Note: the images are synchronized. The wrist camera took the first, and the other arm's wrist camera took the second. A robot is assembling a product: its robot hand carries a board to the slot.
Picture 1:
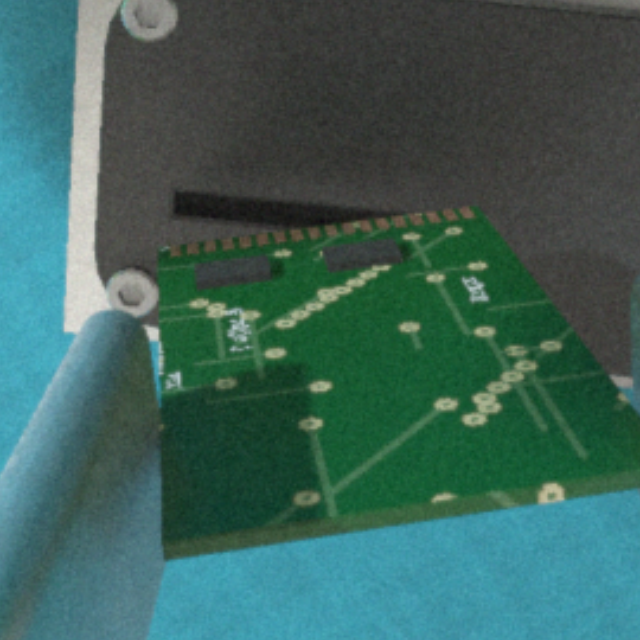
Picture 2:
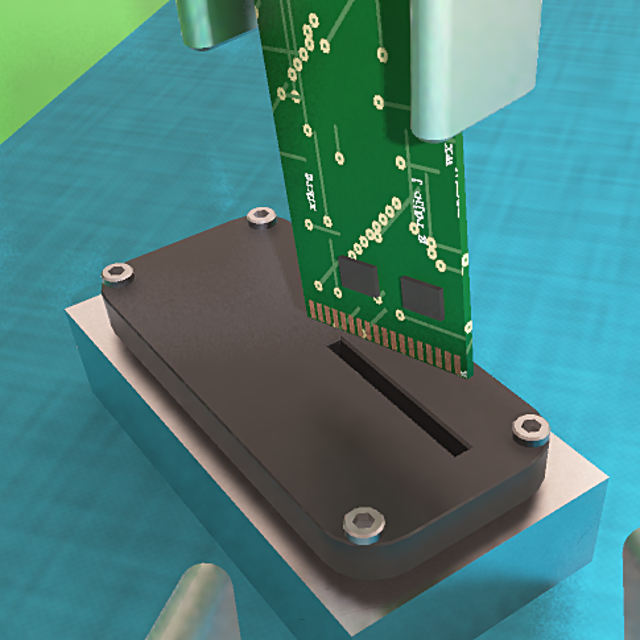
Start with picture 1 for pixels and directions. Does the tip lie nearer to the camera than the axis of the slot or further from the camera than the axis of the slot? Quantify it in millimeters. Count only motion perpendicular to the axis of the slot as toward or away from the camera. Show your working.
Picture 1: tip at [320, 232], slot at [327, 219]
Picture 2: tip at [385, 344], slot at [393, 392]
Let g be the gap along the axis, d the offset away from picture 1's camera, and s the offset to the right in picture 1
s ≈ -0.8 mm
In picture 1 it looks 1.5 mm out along the axis: 0.28 g + 0.96 d + 0.01 s = 1.5
In picture 2 it looks 8.2 mm out along the axis: 0.76 g + 0.4 d + 0.51 s = 8.2
Solving: g = 12.4 mm, d = -2.0 mm
Answer: 2.0 mm nearer
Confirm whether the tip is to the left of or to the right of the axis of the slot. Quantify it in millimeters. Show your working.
Tip at [320, 232], slot at [327, 219]
Gap along the axis ≈ 12.5 mm
Pushed straight in, it lands at [321, 203]
Its miss has a component of 6.4 px to the left
Scale that way ≈ 7.9 px/mm
Offset = 6.4 / 7.9 = 0.8 mm
Answer: 0.8 mm left
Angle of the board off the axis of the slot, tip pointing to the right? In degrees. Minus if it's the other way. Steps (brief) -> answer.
Tip at [320, 232]
50 mm back along its center line: [395, 432]
If it were straight, that would be at [307, 414]
The difference has a component of 88.5 px to the right
At about 12.42 px/mm, that's 88.5 / 12.42 = 7.1 mm
Its tail end leans asin(7.1 / 50) = 8° that way, so its tip points to the left
Answer: -8
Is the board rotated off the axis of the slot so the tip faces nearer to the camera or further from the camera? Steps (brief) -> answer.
Tip at [320, 232]
50 mm back along its center line: [395, 432]
If it were straight, that would be at [307, 414]
The difference has a component of 15.5 px further from the camera
At about 11.34 px/mm, that's 15.5 / 11.34 = 1.4 mm
Its tail end leans asin(1.4 / 50) = 2° that way, so its tip points nearer to the camera
Answer: nearer
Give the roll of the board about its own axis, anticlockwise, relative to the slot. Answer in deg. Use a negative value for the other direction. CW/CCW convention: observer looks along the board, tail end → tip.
11
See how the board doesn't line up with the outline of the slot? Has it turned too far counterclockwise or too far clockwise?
counterclockwise
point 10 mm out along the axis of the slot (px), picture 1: [326, 243]
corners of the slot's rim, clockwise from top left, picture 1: [173, 192], [482, 223], [479, 246], [172, 215]
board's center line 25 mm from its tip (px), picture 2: [369, 205]
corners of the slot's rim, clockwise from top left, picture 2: [327, 343], [340, 337], [469, 446], [455, 454]
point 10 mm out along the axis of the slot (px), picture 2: [392, 349]
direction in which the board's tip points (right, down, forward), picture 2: [0.10, 0.76, 0.64]
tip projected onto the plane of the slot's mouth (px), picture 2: [387, 399]
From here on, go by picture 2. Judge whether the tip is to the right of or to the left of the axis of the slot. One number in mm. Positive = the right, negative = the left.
-1.2
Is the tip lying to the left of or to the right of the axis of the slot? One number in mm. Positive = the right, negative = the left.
-1.2
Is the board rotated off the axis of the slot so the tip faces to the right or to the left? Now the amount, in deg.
4° right
